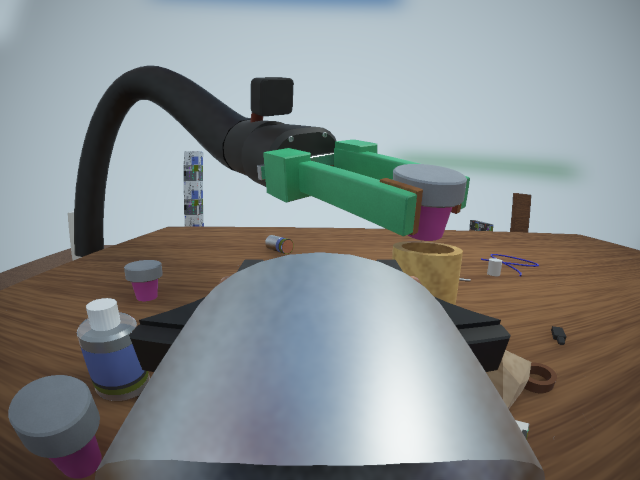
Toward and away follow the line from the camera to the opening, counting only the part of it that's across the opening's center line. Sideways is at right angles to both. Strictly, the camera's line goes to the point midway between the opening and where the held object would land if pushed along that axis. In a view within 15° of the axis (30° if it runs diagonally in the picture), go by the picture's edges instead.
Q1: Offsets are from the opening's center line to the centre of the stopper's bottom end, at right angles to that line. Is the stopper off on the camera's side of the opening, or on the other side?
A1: the other side
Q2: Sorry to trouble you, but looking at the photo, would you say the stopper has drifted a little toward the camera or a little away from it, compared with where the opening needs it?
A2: away
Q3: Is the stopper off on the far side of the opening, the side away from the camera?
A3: Yes
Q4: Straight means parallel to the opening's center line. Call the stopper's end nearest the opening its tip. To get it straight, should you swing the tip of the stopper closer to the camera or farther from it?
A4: closer
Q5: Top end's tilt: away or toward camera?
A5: toward
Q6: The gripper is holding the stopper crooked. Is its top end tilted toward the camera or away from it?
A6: toward
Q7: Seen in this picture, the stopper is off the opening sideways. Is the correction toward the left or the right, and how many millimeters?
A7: Toward the right, 3.5 mm
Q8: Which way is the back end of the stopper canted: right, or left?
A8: It's canted right.
